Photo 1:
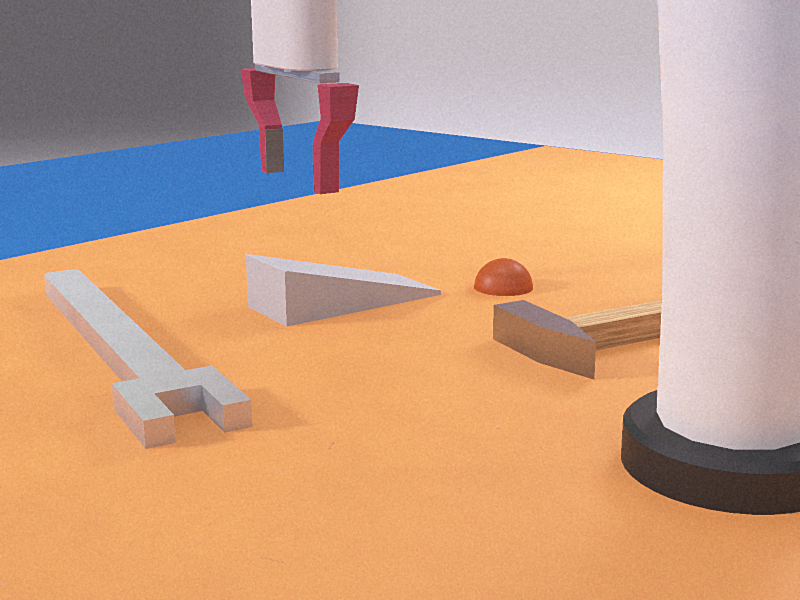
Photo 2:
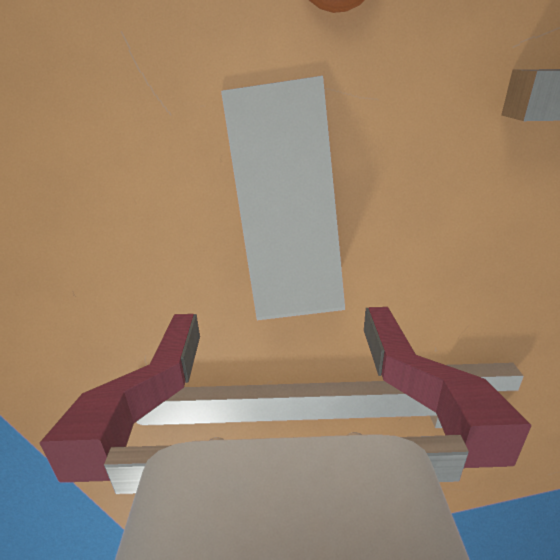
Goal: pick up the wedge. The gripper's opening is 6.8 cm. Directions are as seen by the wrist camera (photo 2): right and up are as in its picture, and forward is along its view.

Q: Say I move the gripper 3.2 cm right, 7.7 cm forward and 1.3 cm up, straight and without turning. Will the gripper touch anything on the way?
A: Yes.

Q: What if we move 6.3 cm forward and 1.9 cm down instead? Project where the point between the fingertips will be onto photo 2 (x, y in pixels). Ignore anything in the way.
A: [281, 344]

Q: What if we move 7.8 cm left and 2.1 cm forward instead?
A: [113, 317]
